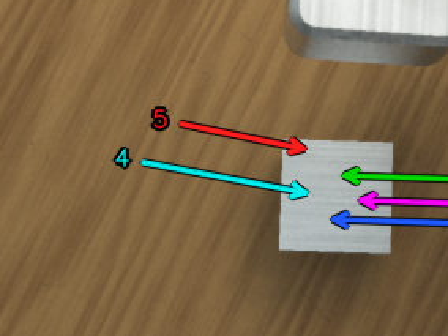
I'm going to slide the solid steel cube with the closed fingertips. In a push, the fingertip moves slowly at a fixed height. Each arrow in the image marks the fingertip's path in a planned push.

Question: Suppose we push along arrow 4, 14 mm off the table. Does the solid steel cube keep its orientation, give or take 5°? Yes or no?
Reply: Yes
